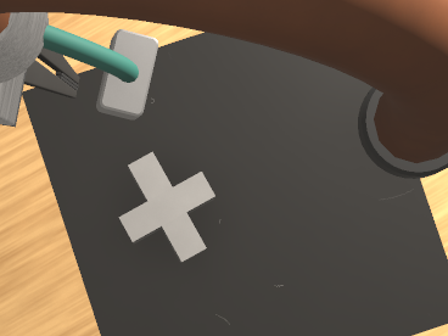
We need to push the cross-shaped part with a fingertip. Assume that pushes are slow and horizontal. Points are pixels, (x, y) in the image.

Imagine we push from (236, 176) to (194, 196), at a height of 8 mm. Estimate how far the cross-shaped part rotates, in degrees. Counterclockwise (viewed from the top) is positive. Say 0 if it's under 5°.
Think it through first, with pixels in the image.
In the image, it goes mostly left.
The center of mass is at (167, 208).
The push's line passes through the center of mass.
Pushing left, through the center of mass, slides it with almost no turn.
Answer: 0
